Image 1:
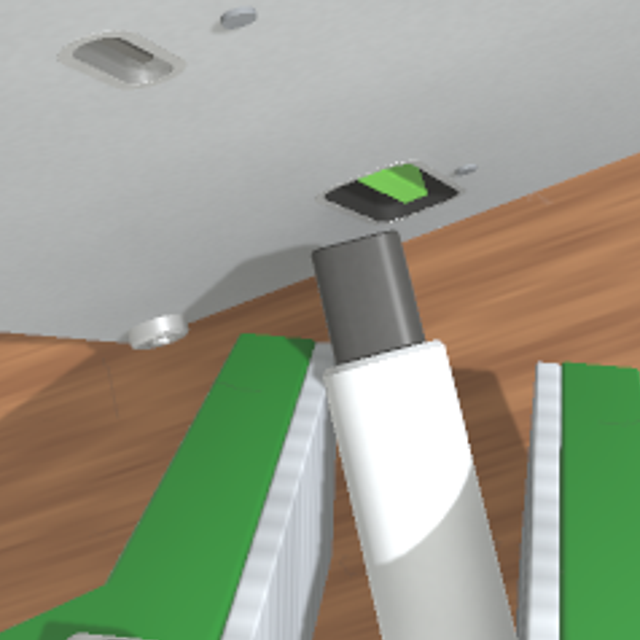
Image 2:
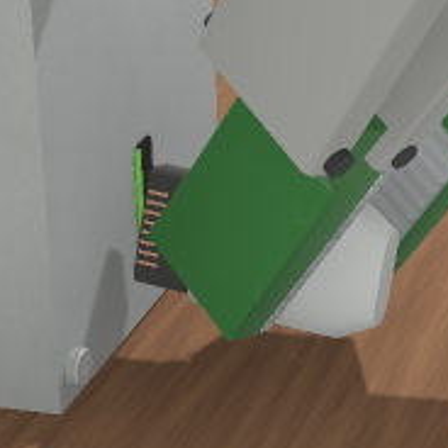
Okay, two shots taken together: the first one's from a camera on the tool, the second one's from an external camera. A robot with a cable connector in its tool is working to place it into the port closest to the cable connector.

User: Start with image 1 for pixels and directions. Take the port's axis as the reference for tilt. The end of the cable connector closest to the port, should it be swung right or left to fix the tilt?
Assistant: It should be swung left.
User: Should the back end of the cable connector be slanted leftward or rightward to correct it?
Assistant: It should be slanted rightward.
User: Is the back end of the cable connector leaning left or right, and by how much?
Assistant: Left, 3°
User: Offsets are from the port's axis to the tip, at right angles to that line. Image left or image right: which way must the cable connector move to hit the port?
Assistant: Image right
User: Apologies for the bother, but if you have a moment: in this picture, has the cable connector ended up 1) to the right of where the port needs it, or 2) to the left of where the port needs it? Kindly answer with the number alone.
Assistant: 2
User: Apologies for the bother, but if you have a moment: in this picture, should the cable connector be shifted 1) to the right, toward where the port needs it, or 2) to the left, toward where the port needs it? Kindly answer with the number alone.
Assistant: 1
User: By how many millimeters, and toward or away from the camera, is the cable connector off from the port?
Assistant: 4 mm away from the camera.
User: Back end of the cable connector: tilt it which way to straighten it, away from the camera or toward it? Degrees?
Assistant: Toward the camera, 7°
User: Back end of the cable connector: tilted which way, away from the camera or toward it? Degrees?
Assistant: Away from the camera, 7°
